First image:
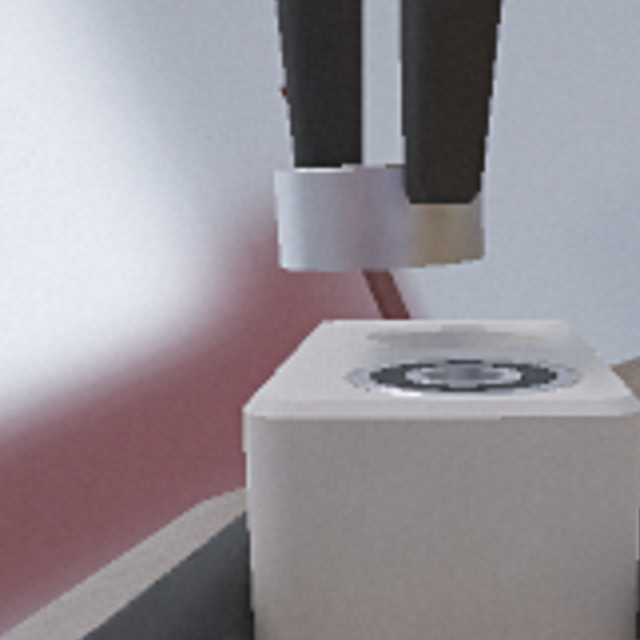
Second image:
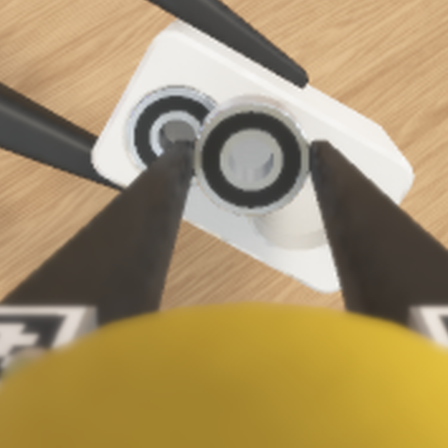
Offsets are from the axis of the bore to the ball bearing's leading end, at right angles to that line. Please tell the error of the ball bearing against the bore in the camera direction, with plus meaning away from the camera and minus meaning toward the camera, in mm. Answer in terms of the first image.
-22.3 mm

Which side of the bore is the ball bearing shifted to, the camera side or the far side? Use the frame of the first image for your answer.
The camera side, 22.3 mm.

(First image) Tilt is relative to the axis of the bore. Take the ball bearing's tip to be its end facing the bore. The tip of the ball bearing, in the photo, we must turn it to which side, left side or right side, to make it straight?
left

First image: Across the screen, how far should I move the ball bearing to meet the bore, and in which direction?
11.5 mm to the right

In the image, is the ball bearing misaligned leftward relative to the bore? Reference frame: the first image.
Yes
